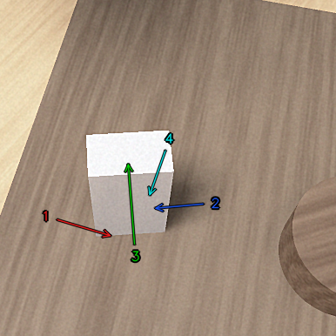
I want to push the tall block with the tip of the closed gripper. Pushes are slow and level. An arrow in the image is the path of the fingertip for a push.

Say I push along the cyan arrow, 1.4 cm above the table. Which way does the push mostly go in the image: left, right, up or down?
down

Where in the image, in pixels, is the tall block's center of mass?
(129, 188)

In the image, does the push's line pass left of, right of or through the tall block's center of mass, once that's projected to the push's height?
Right of it

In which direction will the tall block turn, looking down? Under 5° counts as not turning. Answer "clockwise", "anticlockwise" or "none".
clockwise
